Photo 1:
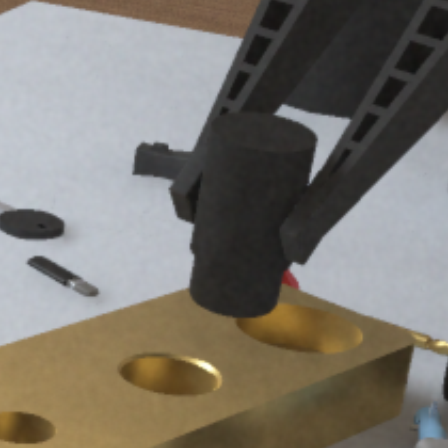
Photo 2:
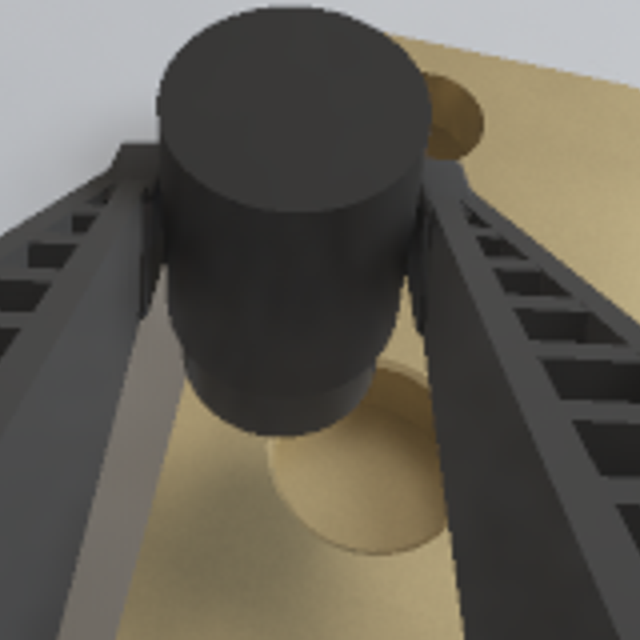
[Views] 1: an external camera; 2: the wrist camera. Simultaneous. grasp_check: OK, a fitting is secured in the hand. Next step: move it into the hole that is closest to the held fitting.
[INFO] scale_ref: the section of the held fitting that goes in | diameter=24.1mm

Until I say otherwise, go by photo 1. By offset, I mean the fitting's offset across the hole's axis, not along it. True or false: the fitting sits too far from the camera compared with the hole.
False

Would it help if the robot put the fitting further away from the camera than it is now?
Yes

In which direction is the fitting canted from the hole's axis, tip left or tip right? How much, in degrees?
1.6° left

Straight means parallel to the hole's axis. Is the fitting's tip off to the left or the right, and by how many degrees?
The left, 1.6°

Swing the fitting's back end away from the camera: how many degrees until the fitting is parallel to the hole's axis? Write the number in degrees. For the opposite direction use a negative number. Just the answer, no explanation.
+4.9

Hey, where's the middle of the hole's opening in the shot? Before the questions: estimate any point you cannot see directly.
[169, 373]

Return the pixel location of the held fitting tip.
[232, 298]

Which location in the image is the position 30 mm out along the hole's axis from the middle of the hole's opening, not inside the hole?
[184, 272]

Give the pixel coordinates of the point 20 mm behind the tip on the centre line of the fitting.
[245, 230]

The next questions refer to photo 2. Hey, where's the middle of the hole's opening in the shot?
[371, 451]

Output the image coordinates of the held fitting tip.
[280, 354]

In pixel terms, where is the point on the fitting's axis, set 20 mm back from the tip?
[285, 261]

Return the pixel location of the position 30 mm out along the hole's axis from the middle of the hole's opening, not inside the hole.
[405, 351]

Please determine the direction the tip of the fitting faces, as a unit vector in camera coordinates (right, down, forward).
[-0.05, 0.67, 0.74]

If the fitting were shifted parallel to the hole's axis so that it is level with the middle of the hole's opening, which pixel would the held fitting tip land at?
[262, 444]

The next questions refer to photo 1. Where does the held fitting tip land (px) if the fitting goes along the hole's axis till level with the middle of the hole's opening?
[217, 390]

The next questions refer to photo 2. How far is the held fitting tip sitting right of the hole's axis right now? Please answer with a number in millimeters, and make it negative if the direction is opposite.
-14.9

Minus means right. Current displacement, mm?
14.9 mm
